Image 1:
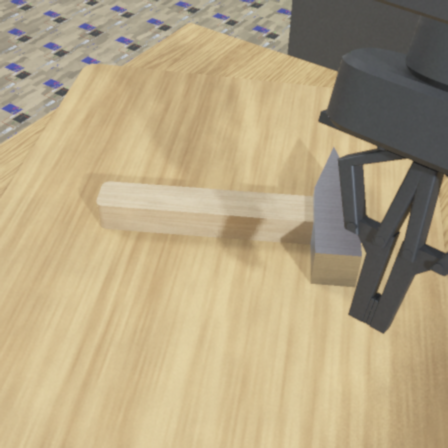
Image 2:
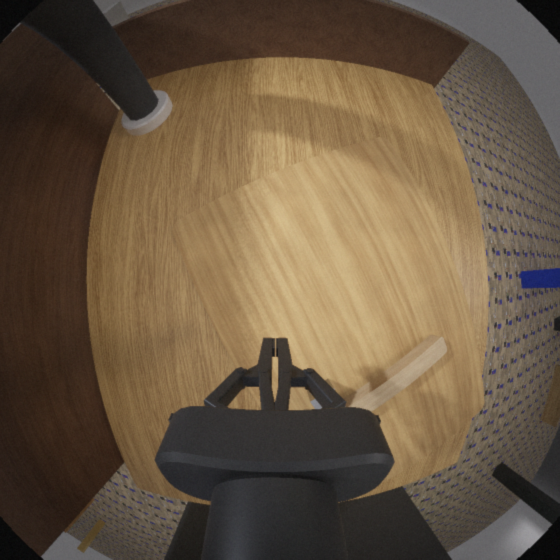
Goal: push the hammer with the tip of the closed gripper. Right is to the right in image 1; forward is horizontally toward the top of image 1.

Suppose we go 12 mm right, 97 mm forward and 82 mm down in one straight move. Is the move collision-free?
No
